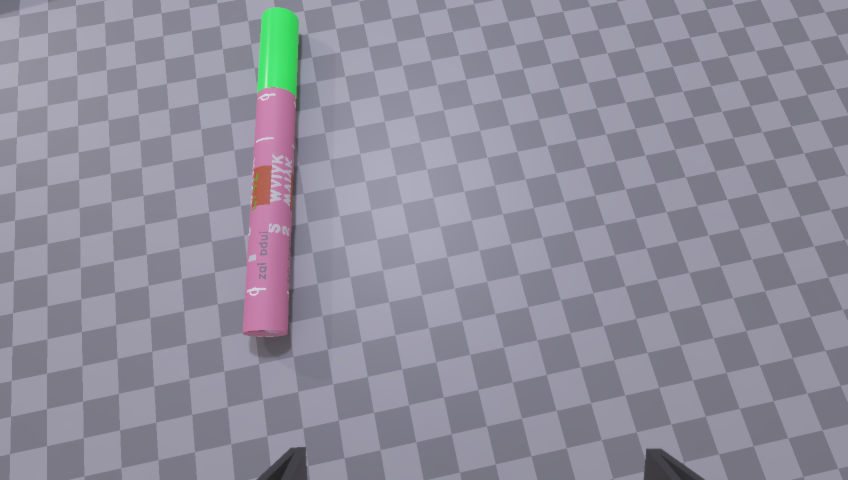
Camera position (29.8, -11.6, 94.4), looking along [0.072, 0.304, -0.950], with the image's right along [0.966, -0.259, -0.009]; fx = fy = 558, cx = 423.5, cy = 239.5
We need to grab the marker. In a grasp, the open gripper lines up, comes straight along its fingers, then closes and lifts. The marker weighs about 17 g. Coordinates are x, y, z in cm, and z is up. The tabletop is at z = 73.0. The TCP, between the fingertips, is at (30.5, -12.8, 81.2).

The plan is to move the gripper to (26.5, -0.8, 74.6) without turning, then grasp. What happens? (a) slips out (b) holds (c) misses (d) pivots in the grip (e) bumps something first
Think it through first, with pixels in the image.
Open fingertips: (182, 165) and (371, 165)
Their height above the table: 1.6 cm
Way in: clear.
The fingers overlap it by 0.3 cm from their tips.
They meet a corner or a slope.
That's too steep for friction to hold.
Answer: a

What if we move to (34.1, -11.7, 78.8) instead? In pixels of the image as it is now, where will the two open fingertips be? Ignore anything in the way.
(447, 385) and (722, 385)

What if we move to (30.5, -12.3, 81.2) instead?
(302, 445) and (635, 446)

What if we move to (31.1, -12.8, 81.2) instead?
(332, 462) and (669, 463)

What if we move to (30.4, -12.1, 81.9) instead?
(290, 440) and (641, 441)
